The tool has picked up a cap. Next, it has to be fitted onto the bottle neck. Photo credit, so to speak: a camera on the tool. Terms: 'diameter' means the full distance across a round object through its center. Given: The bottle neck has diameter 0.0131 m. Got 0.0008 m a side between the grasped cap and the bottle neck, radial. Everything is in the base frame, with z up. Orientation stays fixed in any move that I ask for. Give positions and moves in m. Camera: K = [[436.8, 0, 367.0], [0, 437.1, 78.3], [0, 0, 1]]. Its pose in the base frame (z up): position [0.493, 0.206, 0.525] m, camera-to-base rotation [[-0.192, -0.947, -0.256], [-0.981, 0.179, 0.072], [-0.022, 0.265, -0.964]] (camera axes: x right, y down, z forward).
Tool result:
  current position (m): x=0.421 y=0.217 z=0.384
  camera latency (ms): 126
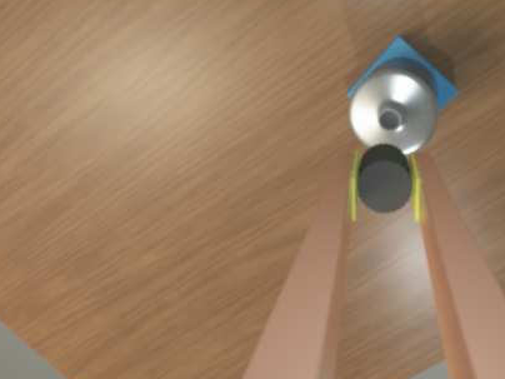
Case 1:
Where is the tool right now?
x=0.421 y=0.217 z=0.384

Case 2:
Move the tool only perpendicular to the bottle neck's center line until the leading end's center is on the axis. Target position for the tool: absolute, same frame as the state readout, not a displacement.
x=0.421 y=0.223 z=0.383

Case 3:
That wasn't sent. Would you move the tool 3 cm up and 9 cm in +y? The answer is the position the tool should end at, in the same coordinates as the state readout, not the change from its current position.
x=0.421 y=0.307 z=0.414
